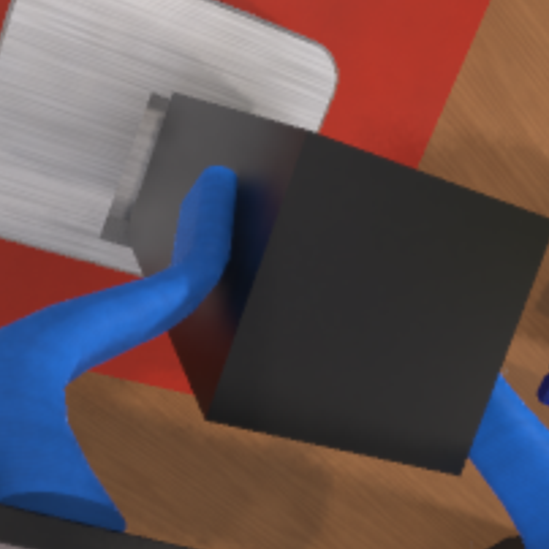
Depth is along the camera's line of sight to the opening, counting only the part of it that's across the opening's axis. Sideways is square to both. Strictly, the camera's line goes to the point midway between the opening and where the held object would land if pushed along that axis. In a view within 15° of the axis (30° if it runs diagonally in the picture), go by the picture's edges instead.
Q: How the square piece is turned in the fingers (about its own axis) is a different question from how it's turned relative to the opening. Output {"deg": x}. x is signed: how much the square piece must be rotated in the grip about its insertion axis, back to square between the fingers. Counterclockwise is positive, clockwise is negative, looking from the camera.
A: {"deg": -4.4}
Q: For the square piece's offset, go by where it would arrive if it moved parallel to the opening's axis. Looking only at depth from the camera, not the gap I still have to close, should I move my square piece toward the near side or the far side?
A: Toward the far side.
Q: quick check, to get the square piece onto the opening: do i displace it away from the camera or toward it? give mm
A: away from the camera, 4 mm
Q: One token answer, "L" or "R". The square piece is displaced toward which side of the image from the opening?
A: R
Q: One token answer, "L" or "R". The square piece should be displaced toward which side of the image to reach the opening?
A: L
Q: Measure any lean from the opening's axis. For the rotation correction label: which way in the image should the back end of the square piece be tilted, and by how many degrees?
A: Left, 5.5°
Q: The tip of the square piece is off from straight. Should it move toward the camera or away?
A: toward
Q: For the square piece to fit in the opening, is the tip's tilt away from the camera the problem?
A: Yes
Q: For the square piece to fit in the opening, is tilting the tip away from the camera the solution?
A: No
